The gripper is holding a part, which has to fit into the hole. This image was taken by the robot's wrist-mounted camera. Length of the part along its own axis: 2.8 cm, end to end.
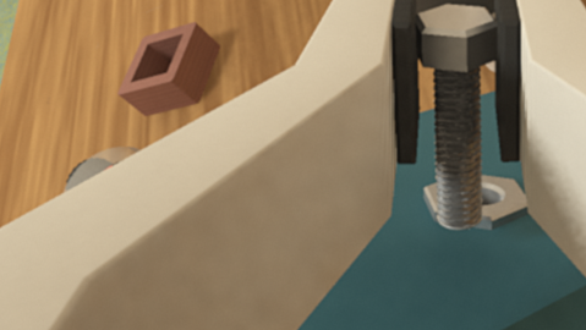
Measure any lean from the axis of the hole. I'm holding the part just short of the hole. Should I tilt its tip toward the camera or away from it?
Toward the camera.
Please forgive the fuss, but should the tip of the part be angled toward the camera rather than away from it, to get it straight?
Yes
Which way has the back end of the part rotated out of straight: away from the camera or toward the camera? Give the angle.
Toward the camera, 6°
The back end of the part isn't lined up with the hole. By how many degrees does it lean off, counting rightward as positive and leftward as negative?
-2°
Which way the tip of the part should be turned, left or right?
It should be turned to the left.
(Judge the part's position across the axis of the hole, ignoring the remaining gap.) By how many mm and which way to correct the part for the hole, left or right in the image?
2.3 mm right
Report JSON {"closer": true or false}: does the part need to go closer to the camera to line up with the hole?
{"closer": false}
